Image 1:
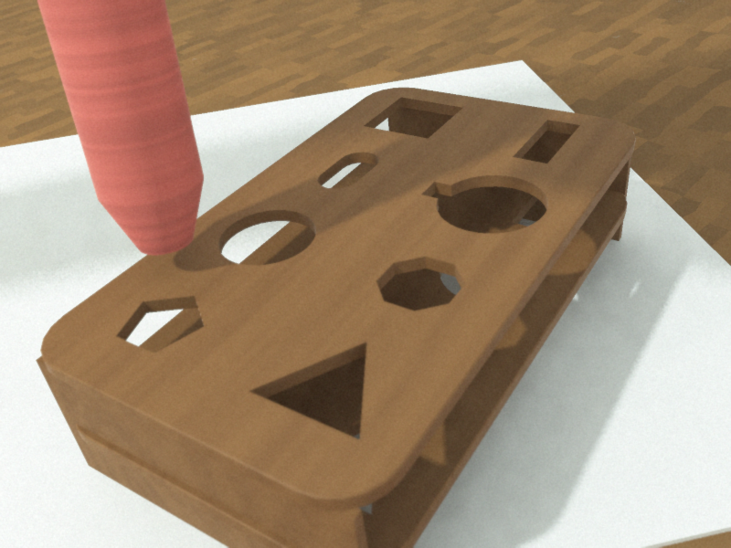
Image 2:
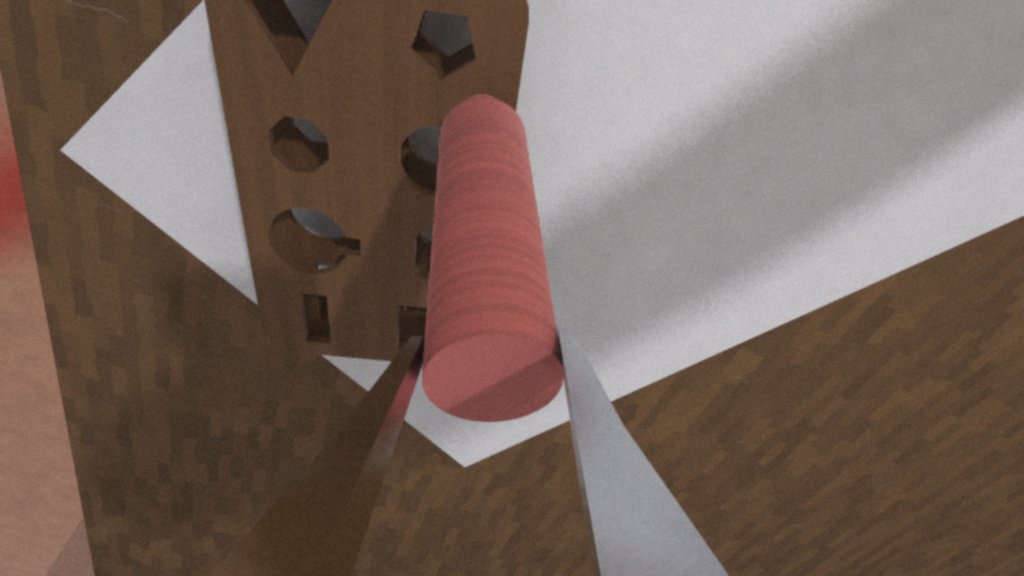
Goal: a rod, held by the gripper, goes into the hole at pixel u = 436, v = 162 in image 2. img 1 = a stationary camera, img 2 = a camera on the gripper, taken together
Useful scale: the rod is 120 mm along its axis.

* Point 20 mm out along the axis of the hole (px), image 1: x=255, y=179
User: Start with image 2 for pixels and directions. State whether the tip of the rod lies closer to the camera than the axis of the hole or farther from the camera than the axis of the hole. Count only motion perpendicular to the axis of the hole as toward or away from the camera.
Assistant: Closer
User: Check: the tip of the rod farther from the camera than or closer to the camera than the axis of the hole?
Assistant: Closer
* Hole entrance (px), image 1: x=267, y=236
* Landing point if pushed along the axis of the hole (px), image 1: x=173, y=266
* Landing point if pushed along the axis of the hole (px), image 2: x=482, y=106
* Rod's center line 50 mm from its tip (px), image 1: x=120, y=69
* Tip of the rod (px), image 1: x=165, y=241
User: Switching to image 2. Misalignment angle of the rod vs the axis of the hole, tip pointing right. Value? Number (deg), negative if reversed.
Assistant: -4
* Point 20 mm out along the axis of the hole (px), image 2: x=431, y=185
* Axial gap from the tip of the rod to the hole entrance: 9 mm
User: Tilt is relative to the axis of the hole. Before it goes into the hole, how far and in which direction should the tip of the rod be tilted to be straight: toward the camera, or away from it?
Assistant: 5° away from the camera
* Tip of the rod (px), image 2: x=481, y=115
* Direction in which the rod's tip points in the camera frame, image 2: [-0.05, -0.68, 0.73]
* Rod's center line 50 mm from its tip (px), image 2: x=485, y=191
